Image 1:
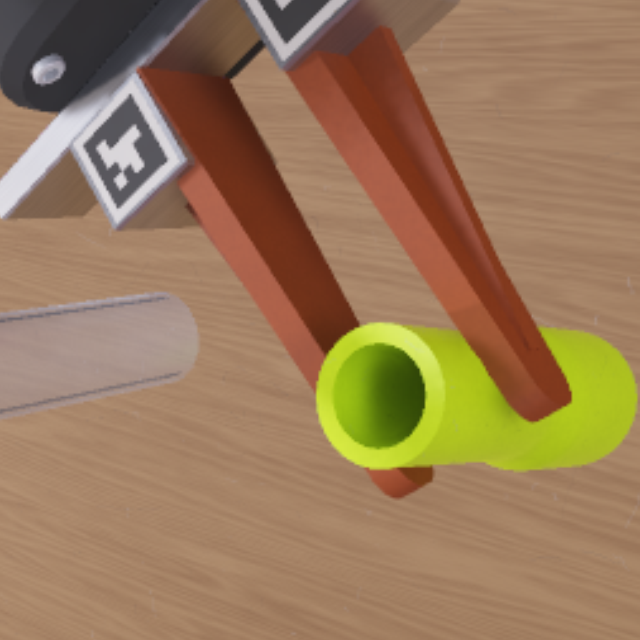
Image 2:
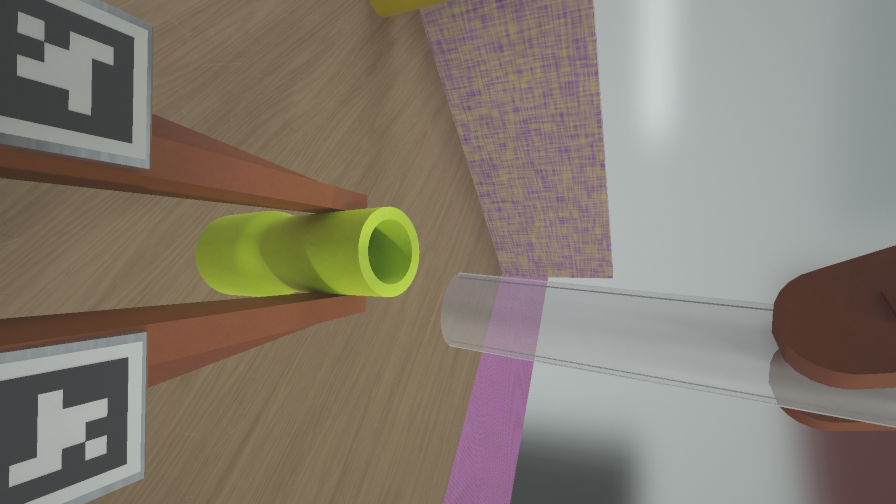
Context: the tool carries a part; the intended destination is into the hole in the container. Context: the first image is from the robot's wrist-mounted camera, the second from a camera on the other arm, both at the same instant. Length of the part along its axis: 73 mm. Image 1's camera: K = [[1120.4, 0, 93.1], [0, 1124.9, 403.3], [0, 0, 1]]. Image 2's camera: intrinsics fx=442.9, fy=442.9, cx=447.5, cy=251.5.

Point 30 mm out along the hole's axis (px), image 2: [529, 249]
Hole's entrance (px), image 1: [377, 396]
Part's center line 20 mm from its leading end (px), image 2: [601, 329]
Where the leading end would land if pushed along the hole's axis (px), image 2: [343, 301]
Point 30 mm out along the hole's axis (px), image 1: [226, 394]
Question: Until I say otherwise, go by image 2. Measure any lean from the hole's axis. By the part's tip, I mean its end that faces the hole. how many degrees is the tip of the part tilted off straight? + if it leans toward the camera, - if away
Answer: +8°
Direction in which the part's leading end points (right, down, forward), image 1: [0.71, -0.16, 0.69]
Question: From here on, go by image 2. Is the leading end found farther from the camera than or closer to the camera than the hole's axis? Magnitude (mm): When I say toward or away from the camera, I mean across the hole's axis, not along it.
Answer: 12.3 mm closer
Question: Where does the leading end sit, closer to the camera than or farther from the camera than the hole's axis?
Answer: Closer
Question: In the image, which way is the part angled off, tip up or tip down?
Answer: Tip up
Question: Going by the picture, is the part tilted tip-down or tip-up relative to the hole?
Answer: tip-up
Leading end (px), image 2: [457, 309]
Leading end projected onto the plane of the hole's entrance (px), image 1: [285, 345]
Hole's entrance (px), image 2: [391, 251]
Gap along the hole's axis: 24.3 mm
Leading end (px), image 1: [163, 337]
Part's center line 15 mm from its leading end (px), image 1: [72, 353]
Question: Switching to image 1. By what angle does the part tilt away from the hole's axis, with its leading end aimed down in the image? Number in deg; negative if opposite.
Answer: -9
